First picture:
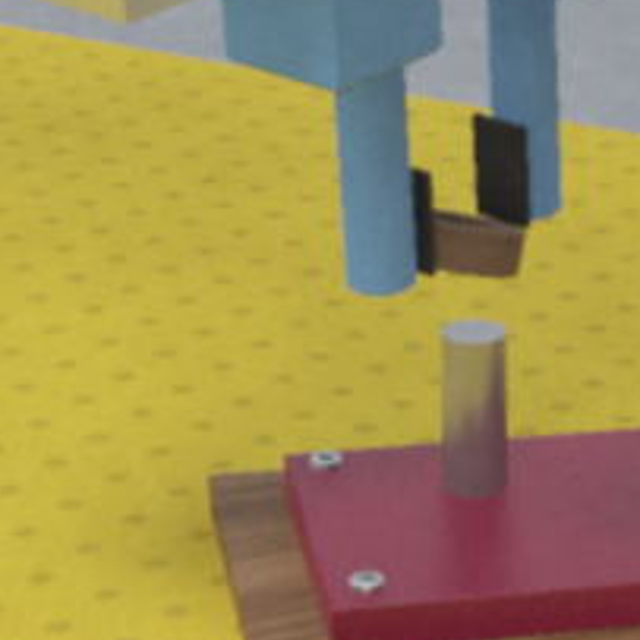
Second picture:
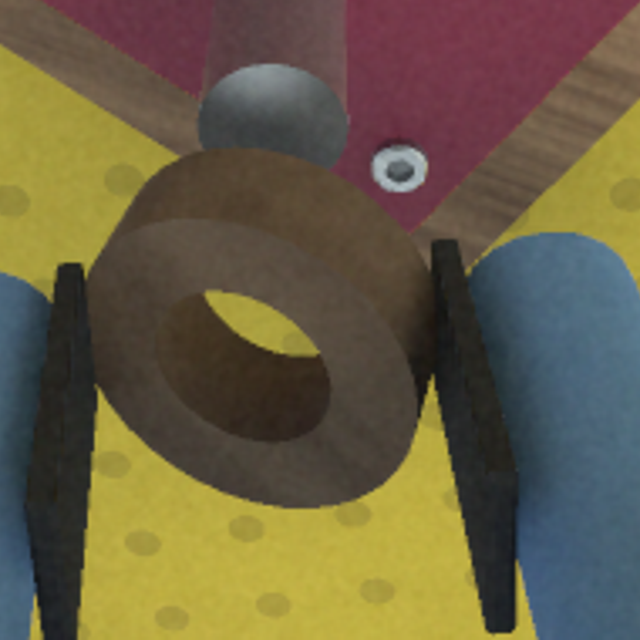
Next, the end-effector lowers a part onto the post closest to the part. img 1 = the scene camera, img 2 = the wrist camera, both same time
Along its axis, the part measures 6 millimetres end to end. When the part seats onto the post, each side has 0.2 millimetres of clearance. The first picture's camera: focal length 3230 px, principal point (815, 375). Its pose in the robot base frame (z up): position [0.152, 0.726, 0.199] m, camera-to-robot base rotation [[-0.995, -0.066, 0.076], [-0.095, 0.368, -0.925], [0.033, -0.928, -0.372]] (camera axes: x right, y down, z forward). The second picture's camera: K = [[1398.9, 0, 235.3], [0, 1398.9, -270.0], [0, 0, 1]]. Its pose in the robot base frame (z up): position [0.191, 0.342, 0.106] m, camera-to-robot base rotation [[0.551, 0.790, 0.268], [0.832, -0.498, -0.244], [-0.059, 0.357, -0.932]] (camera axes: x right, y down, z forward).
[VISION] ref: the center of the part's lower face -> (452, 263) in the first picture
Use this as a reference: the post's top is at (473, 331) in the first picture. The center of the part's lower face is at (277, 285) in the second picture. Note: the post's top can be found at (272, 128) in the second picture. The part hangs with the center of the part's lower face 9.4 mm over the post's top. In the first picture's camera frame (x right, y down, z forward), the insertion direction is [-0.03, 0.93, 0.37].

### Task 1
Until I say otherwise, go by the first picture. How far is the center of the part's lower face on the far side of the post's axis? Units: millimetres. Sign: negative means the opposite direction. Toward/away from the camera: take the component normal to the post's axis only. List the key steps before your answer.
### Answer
The first picture: leading end at (452, 263), post at (473, 331)
The second picture: leading end at (277, 285), post at (272, 128)
Let g be the gap along the axis, d the offset away from the first picture's camera, and s the offset to the right in the first picture
s ≈ -2.9 mm
In the first picture it looks 9.4 mm out along the axis: 0.93 g + 0.36 d = 9.4
In the second picture it looks 0.8 mm across the axis (right is positive): -0.68 d - 0.73 s = 0.8
Solving: g = 9.4 mm, d = 1.9 mm
Final answer: 1.9

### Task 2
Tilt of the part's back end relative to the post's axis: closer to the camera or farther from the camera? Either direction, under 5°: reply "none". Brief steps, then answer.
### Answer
If it were straight, the part would be seen about 70° from end-on
It's seen about 82° from end-on
Its back end leans 82 - 70 = 12° farther from the camera, so its leading end points closer to the camera
Final answer: Farther

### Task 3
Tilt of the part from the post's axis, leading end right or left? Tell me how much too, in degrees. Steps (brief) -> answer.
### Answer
Leading end at (452, 263)
10 mm back along its center line: (465, 193)
If it were straight, that would be at (451, 195)
The difference has a component of 13.6 px right
At about 7.28 px/mm, that's 13.6 / 7.28 = 1.9 mm
Its back end leans asin(1.9 / 10) = 11° that way, so its leading end points left
Final answer: Left, 11°

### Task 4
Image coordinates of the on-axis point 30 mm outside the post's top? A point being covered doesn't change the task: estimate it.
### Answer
(472, 125)

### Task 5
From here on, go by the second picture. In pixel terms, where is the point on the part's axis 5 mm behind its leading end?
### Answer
(248, 352)

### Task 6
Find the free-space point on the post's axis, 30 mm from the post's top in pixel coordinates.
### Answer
(246, 585)

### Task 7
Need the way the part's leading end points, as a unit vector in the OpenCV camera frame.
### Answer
[0.33, -0.35, 0.88]

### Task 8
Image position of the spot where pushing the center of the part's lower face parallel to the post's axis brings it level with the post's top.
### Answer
(282, 175)

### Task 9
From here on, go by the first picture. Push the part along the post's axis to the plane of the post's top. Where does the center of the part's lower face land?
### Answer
(452, 326)
